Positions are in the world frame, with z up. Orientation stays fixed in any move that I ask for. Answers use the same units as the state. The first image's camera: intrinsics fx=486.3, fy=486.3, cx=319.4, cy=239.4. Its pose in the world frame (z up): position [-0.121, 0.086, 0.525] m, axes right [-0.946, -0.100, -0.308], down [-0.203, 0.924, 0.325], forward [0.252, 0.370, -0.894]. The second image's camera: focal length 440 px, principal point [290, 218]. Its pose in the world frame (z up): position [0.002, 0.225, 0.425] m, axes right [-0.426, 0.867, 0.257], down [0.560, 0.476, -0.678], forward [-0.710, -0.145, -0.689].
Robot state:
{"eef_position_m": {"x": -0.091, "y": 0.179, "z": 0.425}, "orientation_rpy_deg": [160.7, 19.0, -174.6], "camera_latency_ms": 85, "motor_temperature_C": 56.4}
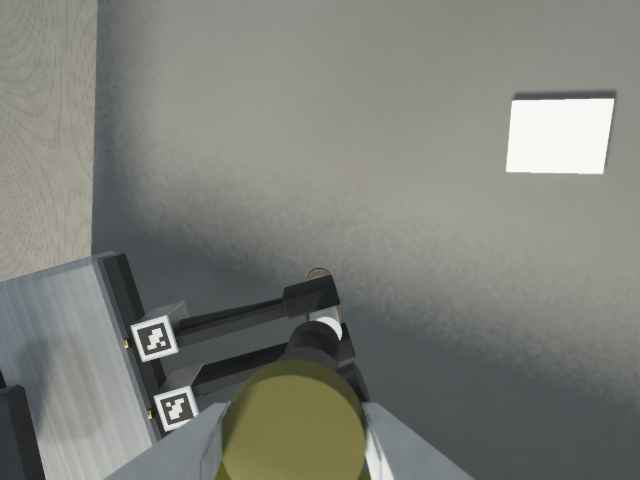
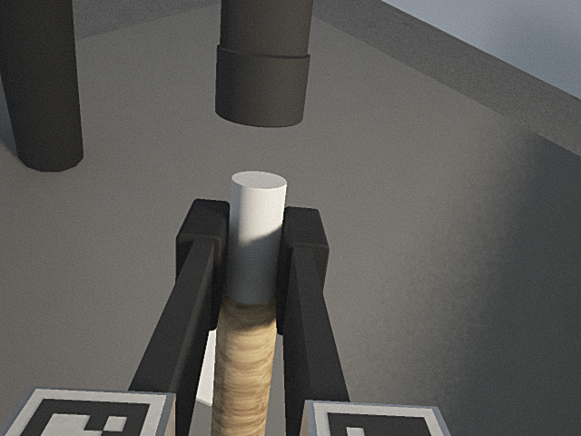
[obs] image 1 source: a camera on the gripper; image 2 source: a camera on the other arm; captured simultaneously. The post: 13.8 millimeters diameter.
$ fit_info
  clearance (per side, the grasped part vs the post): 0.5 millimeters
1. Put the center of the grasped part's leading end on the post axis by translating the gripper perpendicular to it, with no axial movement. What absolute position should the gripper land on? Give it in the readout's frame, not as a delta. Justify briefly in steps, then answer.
Now at {"x": -0.091, "y": 0.179, "z": 0.425}
Move by {"x": -0.005, "y": -0.001, "z": -0.002}
x: -0.091 - 0.005 = -0.096
y: 0.179 - 0.001 = 0.178
z: 0.425 - 0.002 = 0.423
So: {"x": -0.096, "y": 0.178, "z": 0.423}
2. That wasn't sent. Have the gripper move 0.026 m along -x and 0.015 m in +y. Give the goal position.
{"x": -0.117, "y": 0.194, "z": 0.425}
